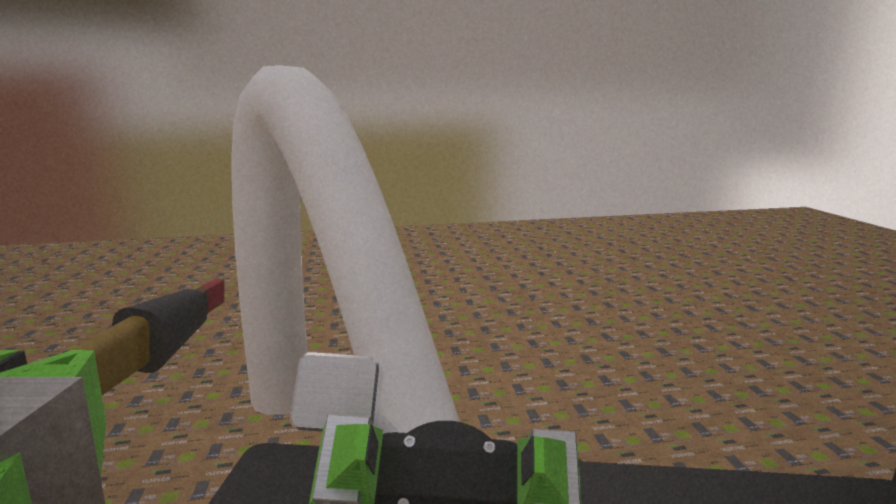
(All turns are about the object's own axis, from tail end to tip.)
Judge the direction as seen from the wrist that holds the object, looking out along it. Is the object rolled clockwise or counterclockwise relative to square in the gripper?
clockwise
